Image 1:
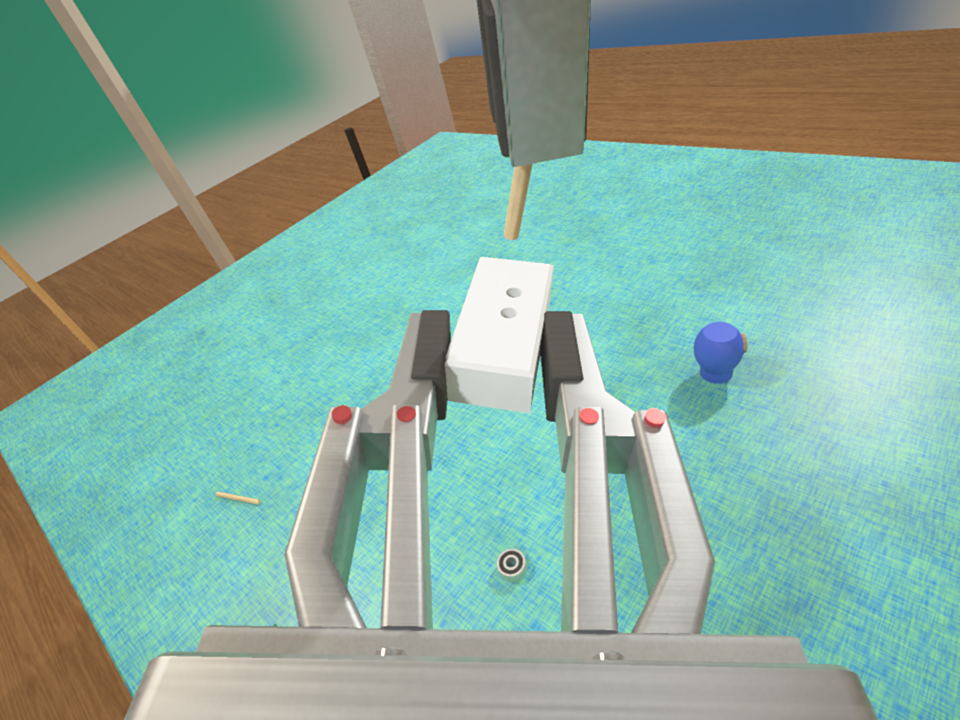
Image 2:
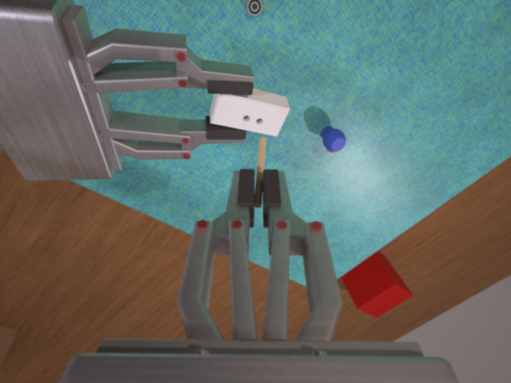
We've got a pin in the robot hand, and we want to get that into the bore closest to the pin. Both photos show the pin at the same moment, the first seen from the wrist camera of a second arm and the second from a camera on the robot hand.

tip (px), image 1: [511, 234]
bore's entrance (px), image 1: [513, 292]
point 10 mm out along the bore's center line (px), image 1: [514, 265]
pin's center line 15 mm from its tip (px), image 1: [519, 189]
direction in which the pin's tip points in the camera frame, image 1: [-0.08, 0.55, 0.83]
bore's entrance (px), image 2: [259, 121]
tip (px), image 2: [262, 139]
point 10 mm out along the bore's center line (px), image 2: [261, 130]
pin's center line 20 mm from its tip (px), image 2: [261, 163]
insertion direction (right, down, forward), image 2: [-0.12, -0.76, 0.64]
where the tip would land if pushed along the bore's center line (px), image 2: [258, 119]
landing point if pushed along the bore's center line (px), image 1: [509, 294]
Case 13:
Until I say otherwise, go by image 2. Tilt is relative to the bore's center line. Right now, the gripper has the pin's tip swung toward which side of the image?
Right
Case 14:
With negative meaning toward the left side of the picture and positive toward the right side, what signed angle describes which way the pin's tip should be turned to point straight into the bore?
-11°
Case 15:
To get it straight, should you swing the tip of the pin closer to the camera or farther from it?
farther
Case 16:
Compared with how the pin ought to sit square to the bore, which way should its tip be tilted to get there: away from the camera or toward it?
Away from the camera
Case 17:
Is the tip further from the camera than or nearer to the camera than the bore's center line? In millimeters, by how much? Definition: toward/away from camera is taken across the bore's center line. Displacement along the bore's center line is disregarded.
1.5 mm nearer
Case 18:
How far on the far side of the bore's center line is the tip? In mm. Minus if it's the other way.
-1.5
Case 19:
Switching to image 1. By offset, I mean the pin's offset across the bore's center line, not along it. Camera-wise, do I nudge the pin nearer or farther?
farther
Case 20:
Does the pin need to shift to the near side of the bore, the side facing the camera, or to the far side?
far
